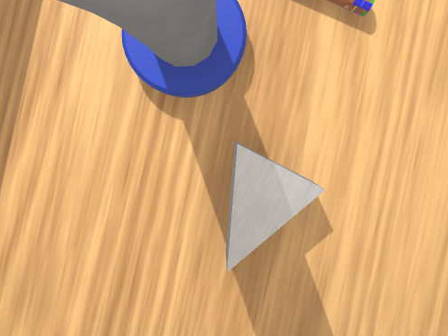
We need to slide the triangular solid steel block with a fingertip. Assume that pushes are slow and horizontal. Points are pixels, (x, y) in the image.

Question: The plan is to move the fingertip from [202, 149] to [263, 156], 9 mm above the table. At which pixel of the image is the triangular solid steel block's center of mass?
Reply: [260, 196]

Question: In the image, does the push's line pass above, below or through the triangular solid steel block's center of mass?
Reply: Above it

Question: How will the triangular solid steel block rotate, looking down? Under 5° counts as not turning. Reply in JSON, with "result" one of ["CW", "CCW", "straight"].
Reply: {"result": "CW"}
